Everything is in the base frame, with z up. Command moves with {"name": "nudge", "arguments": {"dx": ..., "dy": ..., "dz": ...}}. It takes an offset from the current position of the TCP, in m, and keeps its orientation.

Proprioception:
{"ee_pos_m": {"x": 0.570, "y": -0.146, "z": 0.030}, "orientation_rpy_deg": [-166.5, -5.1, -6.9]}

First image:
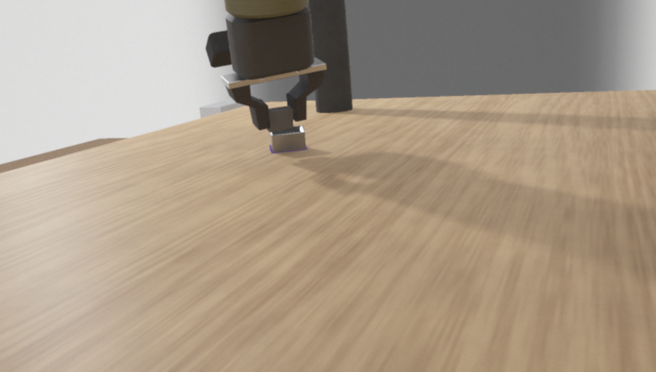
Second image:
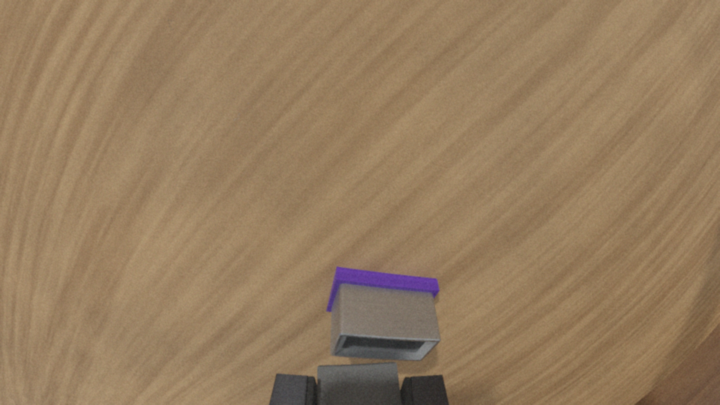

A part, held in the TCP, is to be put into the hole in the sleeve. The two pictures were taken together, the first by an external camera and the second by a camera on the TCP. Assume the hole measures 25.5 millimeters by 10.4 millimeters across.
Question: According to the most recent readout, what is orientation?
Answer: [-166.5, -5.1, -6.9]
